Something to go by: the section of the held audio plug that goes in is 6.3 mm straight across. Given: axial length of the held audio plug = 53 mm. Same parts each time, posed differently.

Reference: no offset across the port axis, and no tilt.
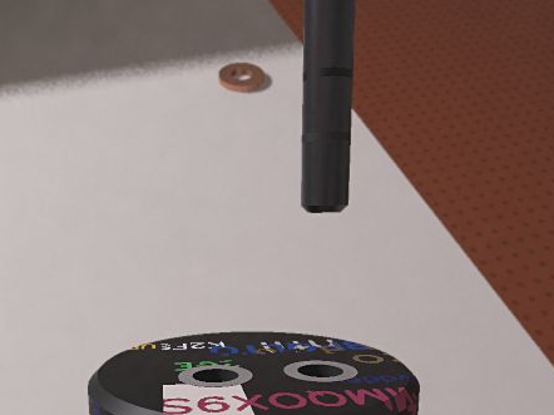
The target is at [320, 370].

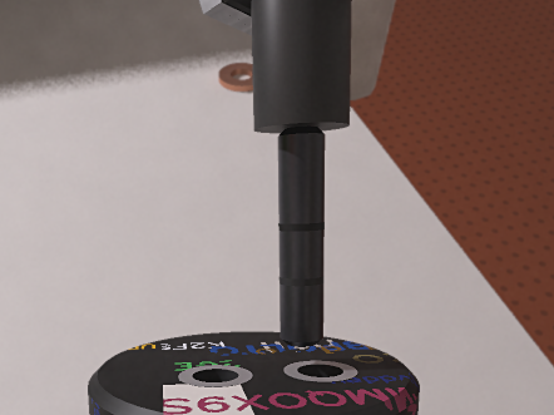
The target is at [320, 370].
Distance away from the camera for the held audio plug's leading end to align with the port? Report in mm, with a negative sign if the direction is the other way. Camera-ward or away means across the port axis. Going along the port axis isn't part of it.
-2.4
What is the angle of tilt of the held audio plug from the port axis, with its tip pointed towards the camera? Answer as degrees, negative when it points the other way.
-1
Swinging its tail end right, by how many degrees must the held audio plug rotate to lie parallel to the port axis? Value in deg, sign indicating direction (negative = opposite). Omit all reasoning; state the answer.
1
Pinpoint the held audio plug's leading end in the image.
[301, 343]
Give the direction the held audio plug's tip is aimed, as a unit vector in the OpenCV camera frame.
[0.04, 0.97, 0.24]
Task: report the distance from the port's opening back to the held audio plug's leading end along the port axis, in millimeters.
3.4 mm

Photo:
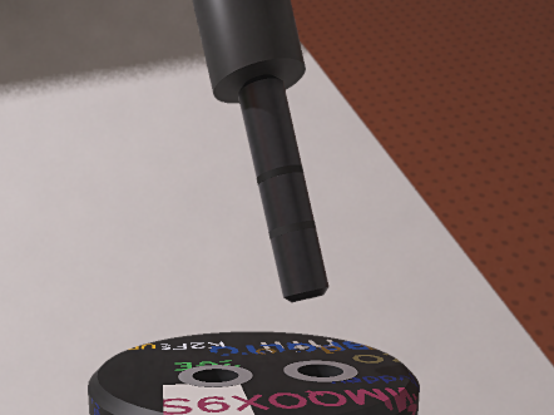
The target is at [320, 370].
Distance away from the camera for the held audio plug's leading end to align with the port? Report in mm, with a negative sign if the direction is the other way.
2.5
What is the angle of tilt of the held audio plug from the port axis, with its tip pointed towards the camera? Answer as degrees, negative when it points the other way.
10
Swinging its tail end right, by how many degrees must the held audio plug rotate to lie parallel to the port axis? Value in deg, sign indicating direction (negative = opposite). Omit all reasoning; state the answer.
14
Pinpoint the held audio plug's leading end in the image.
[307, 299]
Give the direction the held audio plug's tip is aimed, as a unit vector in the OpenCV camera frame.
[0.22, 0.98, 0.02]
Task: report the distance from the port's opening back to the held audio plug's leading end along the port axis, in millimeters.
10.8 mm

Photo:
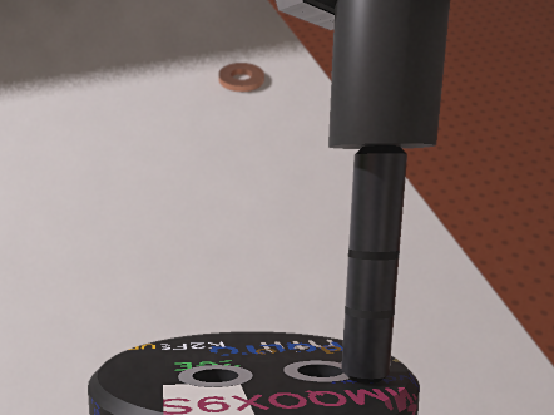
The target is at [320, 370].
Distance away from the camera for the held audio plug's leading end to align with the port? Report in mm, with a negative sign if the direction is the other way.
3.1
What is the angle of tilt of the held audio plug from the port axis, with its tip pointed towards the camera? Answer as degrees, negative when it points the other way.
-2
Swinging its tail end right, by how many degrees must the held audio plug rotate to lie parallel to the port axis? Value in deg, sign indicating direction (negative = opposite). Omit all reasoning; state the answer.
-1
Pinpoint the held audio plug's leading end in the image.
[364, 377]
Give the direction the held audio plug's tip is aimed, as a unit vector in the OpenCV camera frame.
[0.00, 0.97, 0.26]
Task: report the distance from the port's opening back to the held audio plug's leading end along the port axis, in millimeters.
0.2 mm

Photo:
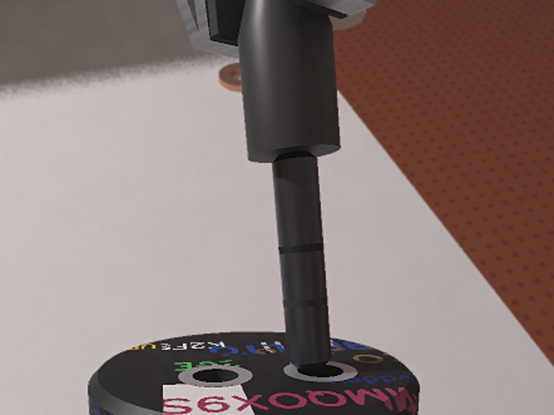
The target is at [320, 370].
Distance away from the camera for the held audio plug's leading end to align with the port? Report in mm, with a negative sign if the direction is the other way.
-1.1
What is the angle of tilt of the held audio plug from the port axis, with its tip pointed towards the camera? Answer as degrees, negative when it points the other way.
4
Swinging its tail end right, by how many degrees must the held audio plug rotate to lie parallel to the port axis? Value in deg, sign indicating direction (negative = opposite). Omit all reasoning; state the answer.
6
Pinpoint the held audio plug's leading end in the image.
[310, 365]
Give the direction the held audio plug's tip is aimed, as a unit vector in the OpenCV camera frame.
[0.10, 0.99, 0.14]
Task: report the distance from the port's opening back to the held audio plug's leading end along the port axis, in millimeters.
0.4 mm

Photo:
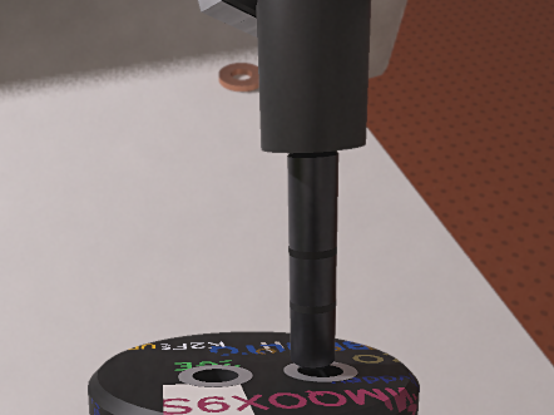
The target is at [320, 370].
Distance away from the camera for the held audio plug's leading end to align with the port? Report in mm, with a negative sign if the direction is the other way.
-0.4
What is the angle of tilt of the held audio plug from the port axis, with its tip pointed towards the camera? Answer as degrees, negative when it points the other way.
-11
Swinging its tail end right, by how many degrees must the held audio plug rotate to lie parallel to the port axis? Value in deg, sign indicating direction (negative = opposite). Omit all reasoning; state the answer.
1
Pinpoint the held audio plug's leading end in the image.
[312, 363]
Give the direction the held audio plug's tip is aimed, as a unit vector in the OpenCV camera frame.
[0.07, 0.92, 0.40]
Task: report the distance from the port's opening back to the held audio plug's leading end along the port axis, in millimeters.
0.9 mm

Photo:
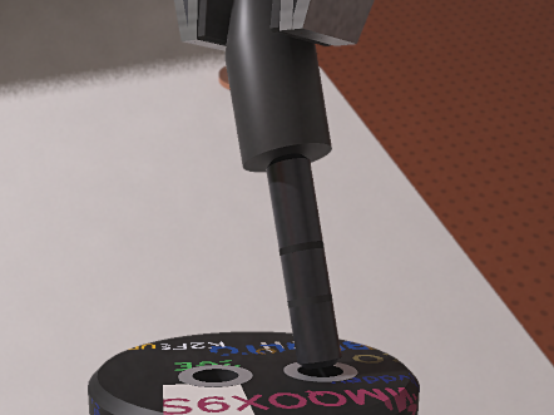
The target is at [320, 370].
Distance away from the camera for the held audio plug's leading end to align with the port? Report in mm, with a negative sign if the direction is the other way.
0.0
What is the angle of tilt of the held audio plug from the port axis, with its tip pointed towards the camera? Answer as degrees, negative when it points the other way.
10
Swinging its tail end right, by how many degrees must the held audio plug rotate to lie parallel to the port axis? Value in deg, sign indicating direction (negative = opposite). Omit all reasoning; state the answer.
10
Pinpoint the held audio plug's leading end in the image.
[320, 366]
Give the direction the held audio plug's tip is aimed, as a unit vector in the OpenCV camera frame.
[0.16, 0.99, 0.03]
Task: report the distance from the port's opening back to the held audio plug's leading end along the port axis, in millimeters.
0.7 mm

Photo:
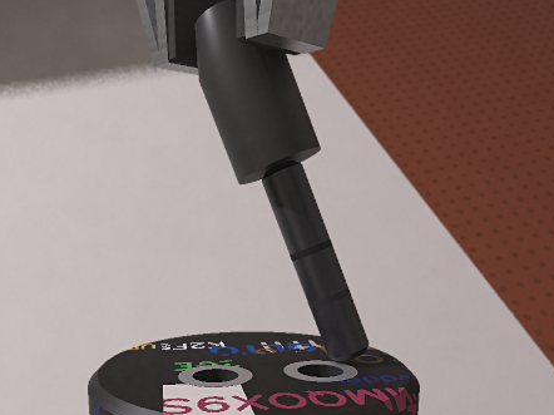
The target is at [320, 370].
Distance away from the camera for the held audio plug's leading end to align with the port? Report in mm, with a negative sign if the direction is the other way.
-5.3
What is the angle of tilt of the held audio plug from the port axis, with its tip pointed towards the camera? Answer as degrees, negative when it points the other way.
2
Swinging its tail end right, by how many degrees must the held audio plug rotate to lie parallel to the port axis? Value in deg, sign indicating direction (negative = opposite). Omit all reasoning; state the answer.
22
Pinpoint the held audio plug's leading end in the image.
[351, 355]
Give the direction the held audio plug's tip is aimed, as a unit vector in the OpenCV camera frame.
[0.37, 0.92, 0.10]
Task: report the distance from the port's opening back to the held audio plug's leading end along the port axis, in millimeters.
1.0 mm
